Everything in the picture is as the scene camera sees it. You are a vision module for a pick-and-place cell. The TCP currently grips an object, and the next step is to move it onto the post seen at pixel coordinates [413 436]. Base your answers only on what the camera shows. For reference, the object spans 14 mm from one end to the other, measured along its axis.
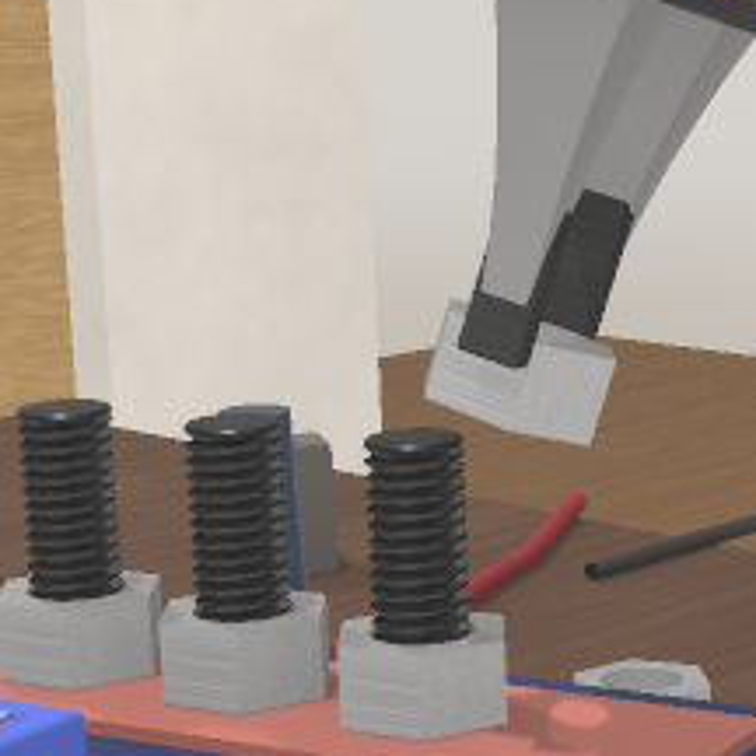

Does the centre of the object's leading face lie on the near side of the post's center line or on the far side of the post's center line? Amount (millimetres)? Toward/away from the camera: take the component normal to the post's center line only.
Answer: Hard to tell from this view: probably between 12.0 mm to the near side and 0.0 mm. A closer look or another angle would help.
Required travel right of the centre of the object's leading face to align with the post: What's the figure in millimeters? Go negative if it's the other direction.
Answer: -14.1
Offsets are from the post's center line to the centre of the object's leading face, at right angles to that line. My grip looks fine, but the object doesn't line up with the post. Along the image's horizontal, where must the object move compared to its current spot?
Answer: To the left of it.
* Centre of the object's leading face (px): (505, 414)
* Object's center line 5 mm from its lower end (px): (515, 383)
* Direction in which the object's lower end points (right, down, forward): [-0.30, 0.93, 0.19]
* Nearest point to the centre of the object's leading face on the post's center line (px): (412, 409)
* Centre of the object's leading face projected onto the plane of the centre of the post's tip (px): (506, 442)
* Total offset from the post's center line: 15.6 mm
